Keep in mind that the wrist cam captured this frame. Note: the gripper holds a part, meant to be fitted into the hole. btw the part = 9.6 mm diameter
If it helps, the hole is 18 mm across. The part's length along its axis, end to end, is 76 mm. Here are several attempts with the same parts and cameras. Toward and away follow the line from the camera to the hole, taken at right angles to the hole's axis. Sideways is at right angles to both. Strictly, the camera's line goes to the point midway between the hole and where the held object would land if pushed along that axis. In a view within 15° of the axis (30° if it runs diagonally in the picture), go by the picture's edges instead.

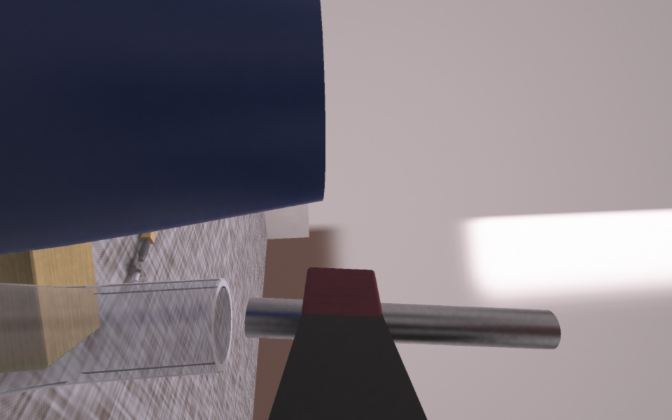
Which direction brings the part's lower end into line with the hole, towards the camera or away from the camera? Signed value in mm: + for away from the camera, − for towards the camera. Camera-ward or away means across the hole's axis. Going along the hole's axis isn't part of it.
-1
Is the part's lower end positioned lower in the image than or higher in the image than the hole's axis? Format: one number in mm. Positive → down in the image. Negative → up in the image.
-1
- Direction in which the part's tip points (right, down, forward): [-1.00, -0.05, -0.02]

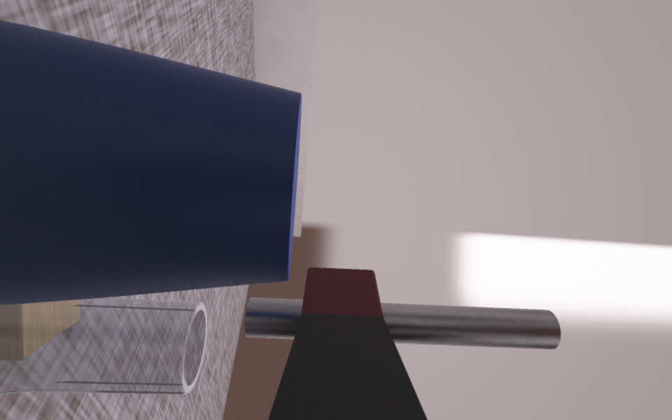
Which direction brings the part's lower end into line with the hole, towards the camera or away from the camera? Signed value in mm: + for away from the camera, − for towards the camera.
6
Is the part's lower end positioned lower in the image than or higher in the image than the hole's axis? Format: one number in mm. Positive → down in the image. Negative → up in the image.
-7
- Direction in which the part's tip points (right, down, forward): [-1.00, -0.05, -0.02]

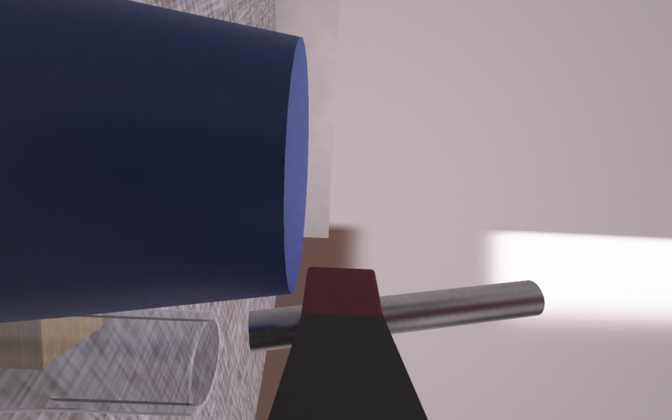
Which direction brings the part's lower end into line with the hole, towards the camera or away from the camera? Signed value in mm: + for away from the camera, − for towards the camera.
-2
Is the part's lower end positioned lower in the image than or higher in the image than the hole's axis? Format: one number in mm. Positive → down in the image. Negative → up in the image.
-7
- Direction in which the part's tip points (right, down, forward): [-0.98, 0.07, -0.16]

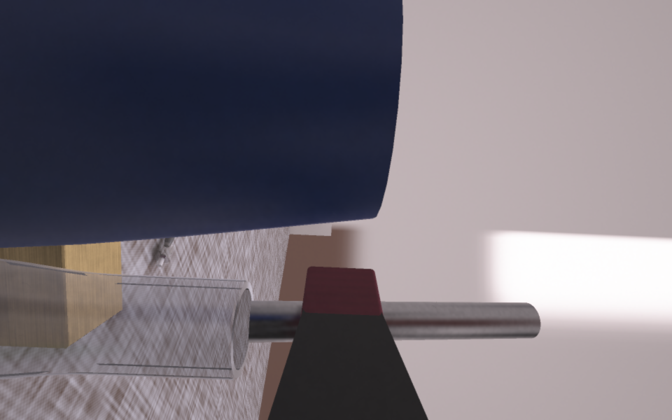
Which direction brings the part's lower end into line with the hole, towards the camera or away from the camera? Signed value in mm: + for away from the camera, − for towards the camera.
-2
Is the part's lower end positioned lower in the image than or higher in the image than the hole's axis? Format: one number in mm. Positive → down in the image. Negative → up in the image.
-2
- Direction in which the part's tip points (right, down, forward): [-0.98, -0.06, -0.19]

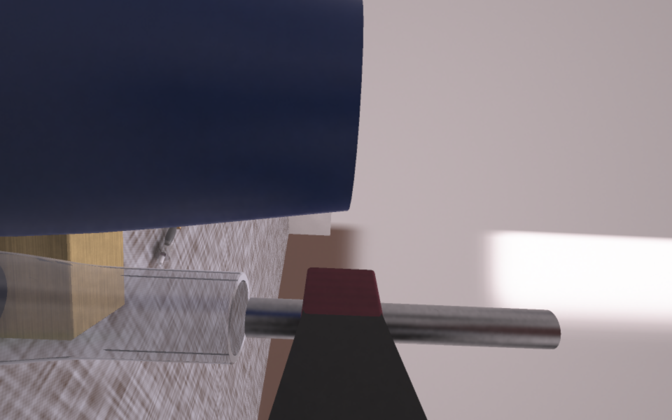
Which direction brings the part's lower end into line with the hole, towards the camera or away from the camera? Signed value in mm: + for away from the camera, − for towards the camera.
0
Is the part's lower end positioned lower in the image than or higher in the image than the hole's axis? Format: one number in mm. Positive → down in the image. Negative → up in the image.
0
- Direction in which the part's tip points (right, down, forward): [-1.00, -0.05, -0.02]
